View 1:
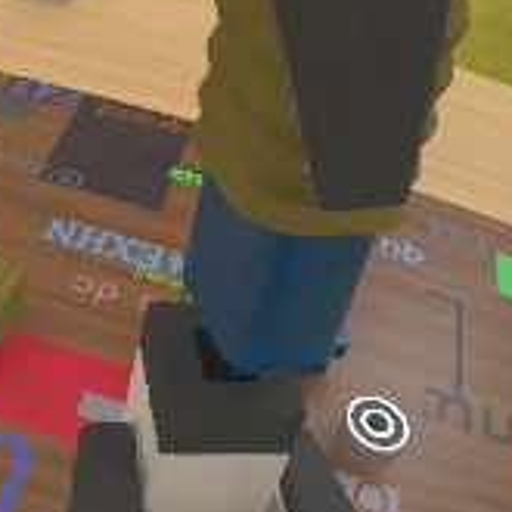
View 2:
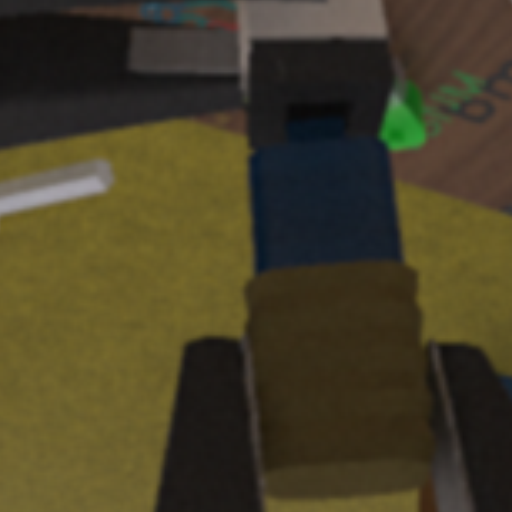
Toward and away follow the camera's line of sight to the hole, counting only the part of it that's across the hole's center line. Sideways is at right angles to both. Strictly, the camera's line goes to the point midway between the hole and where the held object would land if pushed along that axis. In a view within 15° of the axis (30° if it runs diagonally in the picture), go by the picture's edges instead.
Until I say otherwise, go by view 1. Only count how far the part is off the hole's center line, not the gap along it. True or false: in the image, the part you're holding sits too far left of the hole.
False
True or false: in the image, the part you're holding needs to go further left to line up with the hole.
True
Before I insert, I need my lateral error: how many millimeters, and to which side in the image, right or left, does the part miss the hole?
1.8 mm, right
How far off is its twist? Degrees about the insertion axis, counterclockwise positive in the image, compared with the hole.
+9
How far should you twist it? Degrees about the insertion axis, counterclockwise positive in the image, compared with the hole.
-9
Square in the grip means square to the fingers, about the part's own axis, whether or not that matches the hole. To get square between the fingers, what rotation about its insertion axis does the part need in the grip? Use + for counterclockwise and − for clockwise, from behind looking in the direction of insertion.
-16°
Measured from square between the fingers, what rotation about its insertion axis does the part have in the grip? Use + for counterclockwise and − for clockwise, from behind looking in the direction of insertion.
16°
